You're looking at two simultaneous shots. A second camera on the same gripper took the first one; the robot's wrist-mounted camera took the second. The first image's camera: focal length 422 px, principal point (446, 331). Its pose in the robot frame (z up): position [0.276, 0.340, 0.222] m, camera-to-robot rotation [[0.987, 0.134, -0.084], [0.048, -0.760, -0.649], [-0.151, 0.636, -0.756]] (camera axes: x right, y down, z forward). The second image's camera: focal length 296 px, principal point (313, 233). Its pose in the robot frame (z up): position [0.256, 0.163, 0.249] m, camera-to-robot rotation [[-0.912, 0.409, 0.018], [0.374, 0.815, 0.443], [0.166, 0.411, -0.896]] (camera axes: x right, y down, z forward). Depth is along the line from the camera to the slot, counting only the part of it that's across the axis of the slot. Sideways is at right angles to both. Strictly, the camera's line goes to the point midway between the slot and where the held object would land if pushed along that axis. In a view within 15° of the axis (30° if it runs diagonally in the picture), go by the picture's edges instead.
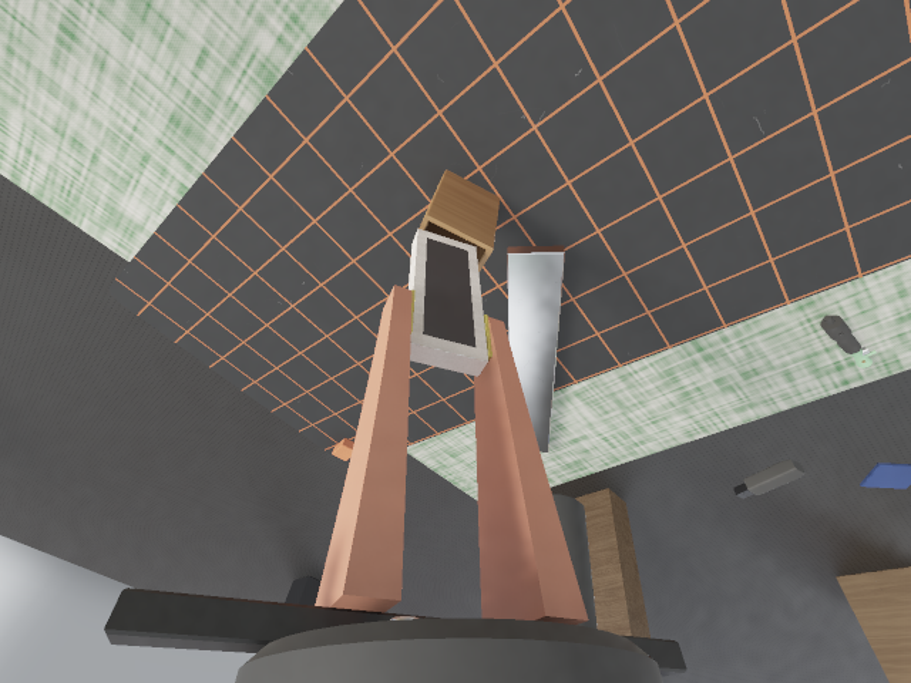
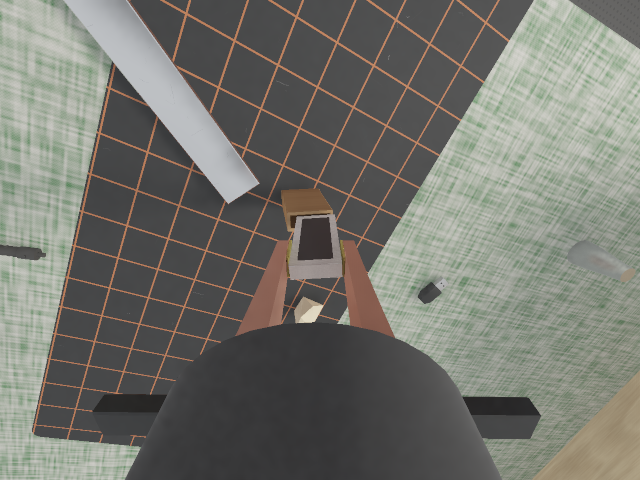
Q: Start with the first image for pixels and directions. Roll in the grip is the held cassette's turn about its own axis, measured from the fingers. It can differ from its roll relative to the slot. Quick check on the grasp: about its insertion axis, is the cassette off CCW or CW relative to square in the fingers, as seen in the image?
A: CCW
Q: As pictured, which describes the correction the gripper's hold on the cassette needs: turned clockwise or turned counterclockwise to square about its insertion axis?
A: It needs to be turned clockwise.
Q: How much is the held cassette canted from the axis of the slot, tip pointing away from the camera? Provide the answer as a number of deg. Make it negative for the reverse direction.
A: -2
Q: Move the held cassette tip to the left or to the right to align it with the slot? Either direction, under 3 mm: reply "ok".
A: right
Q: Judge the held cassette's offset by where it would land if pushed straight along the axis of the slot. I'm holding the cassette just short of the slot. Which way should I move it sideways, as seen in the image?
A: Right.
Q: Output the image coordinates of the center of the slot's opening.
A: (453, 244)
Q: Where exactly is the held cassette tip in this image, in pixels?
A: (444, 245)
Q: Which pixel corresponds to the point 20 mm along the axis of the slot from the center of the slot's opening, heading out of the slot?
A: (446, 268)
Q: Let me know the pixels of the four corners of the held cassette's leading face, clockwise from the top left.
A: (417, 228), (475, 246), (468, 261), (412, 243)
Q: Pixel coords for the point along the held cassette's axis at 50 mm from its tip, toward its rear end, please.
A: (445, 324)
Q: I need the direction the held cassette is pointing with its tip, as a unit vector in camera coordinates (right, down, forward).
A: [-0.01, -0.70, 0.71]
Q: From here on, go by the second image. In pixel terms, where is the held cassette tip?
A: (316, 220)
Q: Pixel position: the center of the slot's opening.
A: (310, 220)
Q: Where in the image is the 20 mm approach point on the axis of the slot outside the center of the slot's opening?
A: (315, 232)
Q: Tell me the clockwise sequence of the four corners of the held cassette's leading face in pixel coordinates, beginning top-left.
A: (296, 216), (334, 214), (335, 224), (297, 227)
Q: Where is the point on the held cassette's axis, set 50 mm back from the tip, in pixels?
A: (315, 255)
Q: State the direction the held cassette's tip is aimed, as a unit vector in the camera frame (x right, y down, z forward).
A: [0.01, -0.42, 0.91]
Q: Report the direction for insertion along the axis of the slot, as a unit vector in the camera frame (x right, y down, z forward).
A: [-0.17, -0.41, 0.90]
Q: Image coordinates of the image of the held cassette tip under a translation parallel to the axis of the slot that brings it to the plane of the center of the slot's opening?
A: (315, 219)
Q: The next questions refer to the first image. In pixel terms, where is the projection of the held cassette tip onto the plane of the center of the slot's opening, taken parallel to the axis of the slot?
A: (445, 242)
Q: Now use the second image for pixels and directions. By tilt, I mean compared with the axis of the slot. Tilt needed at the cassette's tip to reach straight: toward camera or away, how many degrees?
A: Toward, 4°
